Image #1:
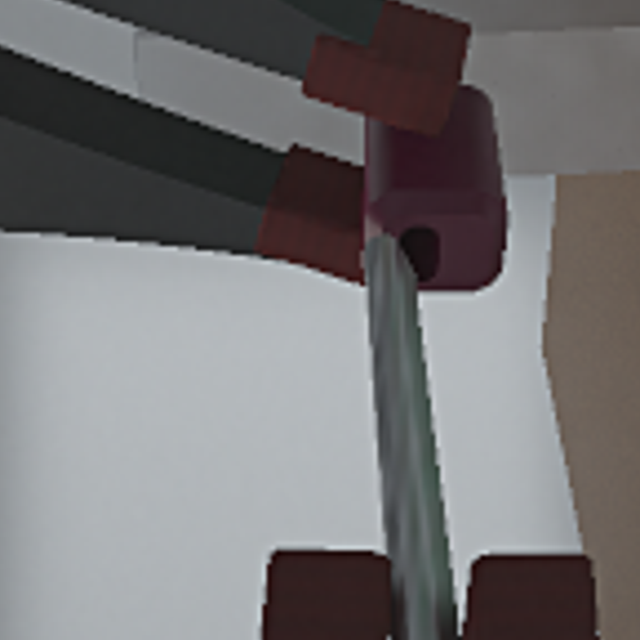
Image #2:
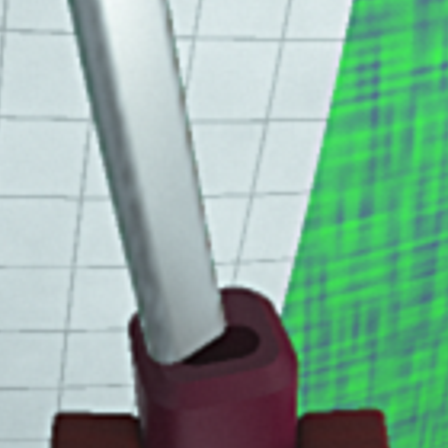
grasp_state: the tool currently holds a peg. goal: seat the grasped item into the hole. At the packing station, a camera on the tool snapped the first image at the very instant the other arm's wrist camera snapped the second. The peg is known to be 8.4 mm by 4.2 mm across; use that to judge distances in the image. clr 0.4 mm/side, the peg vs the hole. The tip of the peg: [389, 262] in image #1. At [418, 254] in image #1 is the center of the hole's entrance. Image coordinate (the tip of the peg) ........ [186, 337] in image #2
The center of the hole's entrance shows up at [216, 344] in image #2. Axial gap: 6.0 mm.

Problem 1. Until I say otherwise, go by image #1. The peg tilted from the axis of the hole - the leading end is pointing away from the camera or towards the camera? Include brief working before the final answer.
If it were straight, the peg would be seen about 41° from end-on
It's seen about 35° from end-on
Its tail end leans 41 - 35 = 6° towards the camera, so its leading end points away from the camera
Answer: Away
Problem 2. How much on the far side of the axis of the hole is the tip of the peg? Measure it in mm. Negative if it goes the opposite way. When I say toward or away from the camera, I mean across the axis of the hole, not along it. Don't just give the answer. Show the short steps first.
Image #1: leading end at [389, 262], hole at [418, 254]
Image #2: leading end at [186, 337], hole at [216, 344]
Let g be the gap along the axis, d the offset away from image #1's camera, and s the offset to the right in image #1
s ≈ -3.5 mm
In image #1 it looks 0.8 mm out along the axis: 0.65 g + 0.76 d + 0.01 s = 0.8
In image #2 it looks -2.8 mm across the axis (right is positive): 0.96 d - 0.29 s = -2.8
Solving: g = 5.9 mm, d = -4.0 mm
Answer: -4.0
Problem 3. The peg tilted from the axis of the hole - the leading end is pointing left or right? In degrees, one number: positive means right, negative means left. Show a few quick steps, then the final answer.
Leading end at [389, 262]
50 mm back along its center line: [422, 590]
If it were straight, that would be at [395, 623]
The difference has a component of 27.4 px right
At about 11.84 px/mm, that's 27.4 / 11.84 = 2.3 mm
Its tail end leans asin(2.3 / 50) = 3° that way, so its leading end points left
Answer: -3
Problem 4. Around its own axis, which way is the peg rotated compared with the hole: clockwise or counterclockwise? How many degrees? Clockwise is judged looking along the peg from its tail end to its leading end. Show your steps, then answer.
Across its leading end, its midline runs from [372, 269] to [405, 256]
Matched to the hole, that would run from [370, 262] to [407, 262]
So it's rolled about 26° counterclockwise
Answer: 26° counterclockwise
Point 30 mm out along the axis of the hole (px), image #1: [427, 438]
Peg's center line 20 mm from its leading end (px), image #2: [152, 174]
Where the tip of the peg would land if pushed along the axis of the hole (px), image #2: [189, 376]
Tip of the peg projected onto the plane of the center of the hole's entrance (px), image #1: [388, 230]
